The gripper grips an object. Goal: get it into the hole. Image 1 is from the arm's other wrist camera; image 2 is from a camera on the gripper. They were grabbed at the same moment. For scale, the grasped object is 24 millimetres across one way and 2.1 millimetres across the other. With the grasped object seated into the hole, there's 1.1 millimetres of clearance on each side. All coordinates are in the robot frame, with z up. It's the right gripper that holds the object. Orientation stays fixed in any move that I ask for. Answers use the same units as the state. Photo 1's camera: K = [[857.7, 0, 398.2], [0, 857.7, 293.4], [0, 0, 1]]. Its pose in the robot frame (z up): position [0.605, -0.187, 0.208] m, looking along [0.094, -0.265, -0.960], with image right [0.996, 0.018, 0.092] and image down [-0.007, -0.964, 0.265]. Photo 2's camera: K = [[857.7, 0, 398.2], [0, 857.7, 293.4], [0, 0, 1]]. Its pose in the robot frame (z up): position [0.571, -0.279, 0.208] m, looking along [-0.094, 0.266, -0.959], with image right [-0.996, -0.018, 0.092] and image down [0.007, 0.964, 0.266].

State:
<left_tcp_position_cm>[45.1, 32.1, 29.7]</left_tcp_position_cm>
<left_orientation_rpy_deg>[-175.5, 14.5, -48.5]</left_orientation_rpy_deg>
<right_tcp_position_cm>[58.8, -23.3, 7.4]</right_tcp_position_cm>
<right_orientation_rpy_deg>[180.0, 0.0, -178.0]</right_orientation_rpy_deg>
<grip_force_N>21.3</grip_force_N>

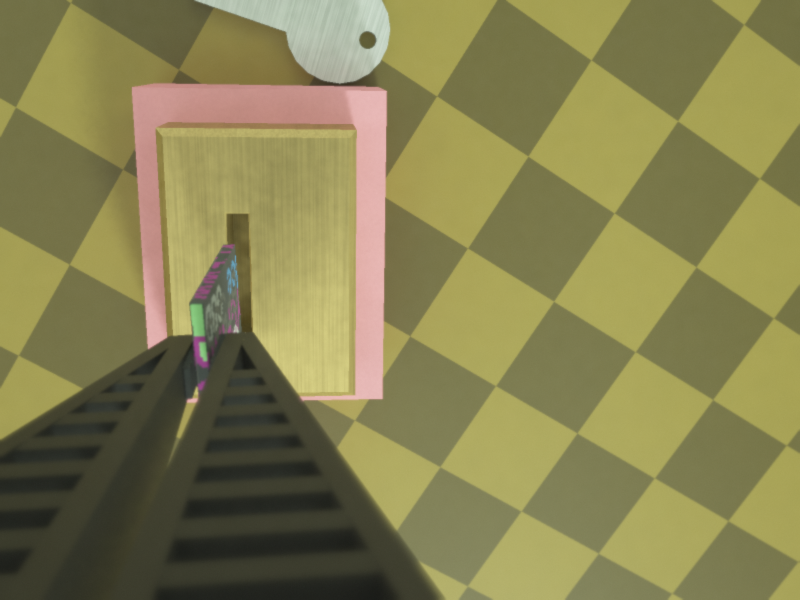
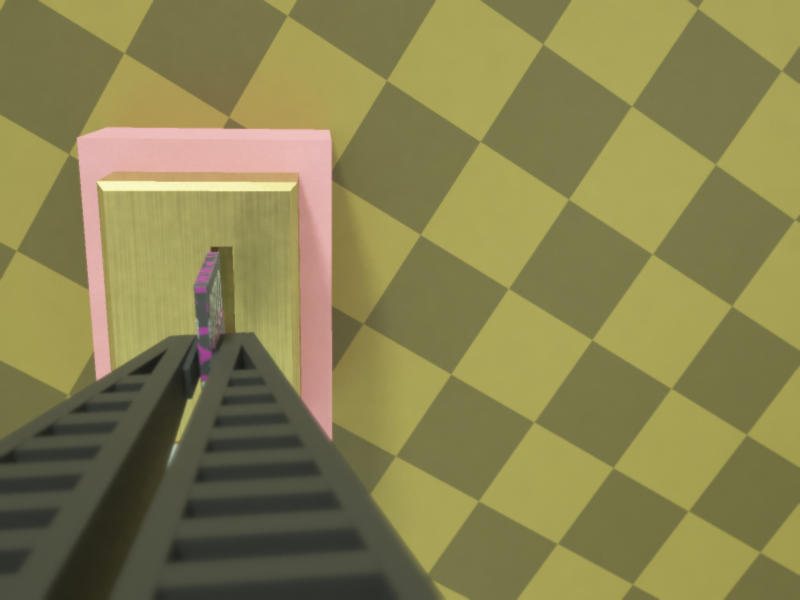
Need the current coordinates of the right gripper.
[58.8, -23.3, 7.4]

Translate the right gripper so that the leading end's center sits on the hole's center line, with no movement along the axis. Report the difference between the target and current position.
[0.0, 0.2, 0.0]
